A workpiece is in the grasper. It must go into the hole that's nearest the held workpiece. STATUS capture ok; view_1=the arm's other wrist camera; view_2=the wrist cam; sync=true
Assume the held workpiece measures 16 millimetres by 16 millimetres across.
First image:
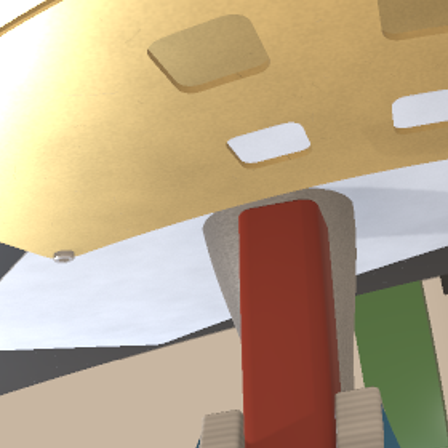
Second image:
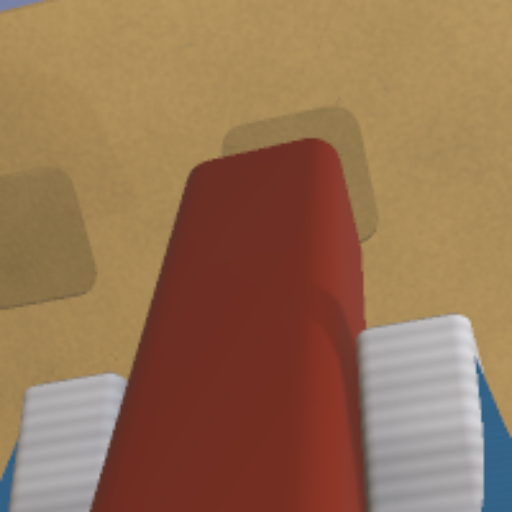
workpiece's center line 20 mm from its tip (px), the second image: (266, 304)
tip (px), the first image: (284, 221)
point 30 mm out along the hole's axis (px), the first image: (293, 278)
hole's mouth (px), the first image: (270, 147)
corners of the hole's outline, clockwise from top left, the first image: (221, 141), (299, 119), (315, 153), (246, 171)
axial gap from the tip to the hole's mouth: 17.8 mm
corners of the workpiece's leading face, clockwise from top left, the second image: (185, 168), (330, 136), (362, 270), (223, 299)

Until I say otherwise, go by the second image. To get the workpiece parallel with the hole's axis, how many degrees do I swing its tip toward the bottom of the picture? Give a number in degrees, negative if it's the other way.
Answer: +8.4
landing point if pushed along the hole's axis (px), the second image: (298, 184)
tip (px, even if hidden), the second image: (275, 220)
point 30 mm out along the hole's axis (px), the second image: (257, 249)
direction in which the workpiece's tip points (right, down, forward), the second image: [0.05, -0.43, 0.90]

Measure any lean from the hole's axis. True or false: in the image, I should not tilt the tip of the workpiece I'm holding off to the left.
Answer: True

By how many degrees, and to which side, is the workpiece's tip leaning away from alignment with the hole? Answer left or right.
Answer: 6.4 degrees, left
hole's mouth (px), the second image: (299, 184)
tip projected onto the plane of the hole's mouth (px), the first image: (271, 147)
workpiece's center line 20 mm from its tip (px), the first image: (289, 313)
